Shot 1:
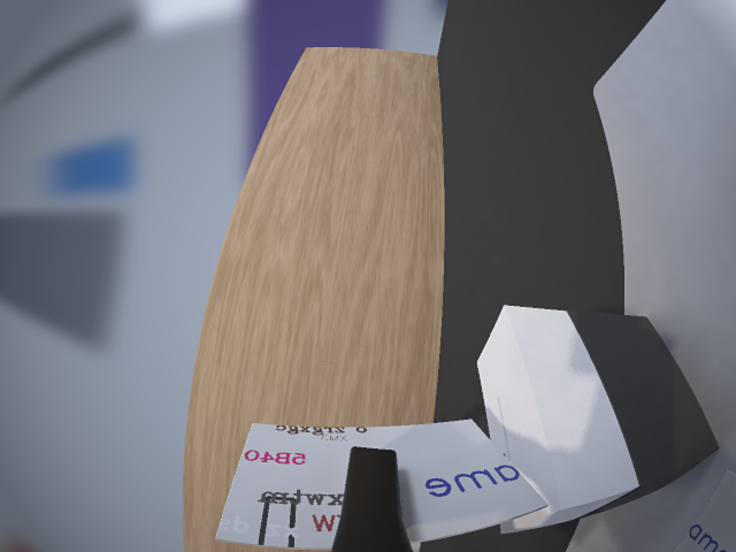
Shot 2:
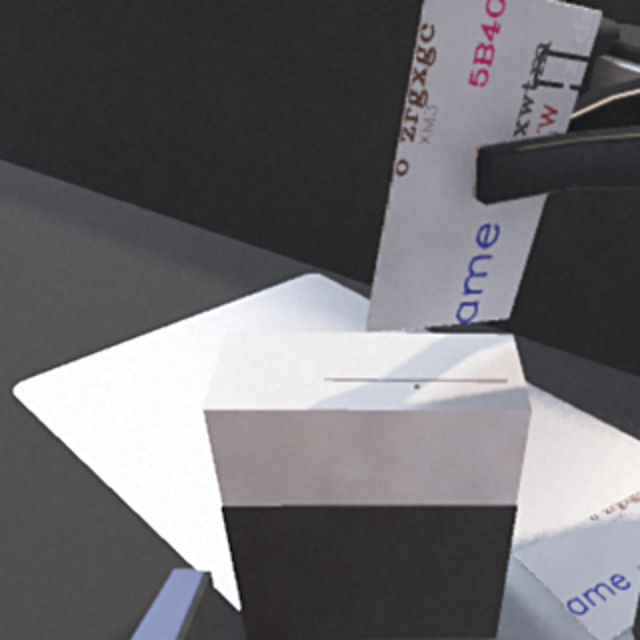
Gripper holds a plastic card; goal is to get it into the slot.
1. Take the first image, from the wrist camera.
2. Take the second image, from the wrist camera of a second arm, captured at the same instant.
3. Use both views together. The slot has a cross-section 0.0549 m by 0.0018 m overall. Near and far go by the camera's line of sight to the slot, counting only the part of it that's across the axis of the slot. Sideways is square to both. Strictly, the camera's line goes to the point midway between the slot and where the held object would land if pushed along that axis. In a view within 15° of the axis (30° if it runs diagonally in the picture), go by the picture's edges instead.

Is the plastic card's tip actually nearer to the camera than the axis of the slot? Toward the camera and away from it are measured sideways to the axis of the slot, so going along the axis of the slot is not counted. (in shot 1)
yes

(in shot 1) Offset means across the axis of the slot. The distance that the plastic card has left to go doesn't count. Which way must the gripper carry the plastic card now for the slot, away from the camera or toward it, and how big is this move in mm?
Away from the camera, 16.8 mm.

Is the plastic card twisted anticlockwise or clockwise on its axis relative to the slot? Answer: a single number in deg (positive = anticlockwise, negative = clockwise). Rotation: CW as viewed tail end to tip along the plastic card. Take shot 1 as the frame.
31

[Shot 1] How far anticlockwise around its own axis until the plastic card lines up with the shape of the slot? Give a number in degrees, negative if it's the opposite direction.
-31

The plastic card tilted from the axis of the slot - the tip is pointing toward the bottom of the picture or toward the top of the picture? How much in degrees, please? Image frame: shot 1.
up, 8°

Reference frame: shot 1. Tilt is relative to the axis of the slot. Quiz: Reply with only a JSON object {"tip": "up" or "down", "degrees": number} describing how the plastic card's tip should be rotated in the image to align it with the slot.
{"tip": "down", "degrees": 8}

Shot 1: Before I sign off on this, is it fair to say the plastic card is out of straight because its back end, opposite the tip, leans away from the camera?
No

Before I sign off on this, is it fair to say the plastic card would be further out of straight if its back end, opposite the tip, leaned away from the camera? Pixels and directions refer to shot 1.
No
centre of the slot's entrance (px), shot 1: x=508, y=452
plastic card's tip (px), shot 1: x=504, y=456
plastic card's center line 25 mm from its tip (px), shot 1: x=437, y=469
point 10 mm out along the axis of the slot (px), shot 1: x=485, y=453
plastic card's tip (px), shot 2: x=441, y=325
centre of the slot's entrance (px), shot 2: x=416, y=380
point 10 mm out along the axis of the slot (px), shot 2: x=417, y=351
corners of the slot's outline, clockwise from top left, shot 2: x=325, y=378, x=505, y=379, x=506, y=382, x=325, y=381
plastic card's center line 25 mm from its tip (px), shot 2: x=460, y=245
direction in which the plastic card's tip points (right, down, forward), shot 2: [-0.21, 0.78, 0.59]
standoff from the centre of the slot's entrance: 10.1 mm
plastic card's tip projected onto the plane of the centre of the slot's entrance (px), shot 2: x=439, y=353
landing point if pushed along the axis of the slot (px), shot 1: x=529, y=454

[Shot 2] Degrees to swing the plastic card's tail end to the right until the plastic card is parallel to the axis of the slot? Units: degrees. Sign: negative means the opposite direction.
-10

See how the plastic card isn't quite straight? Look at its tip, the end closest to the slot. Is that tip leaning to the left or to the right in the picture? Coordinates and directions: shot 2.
Left
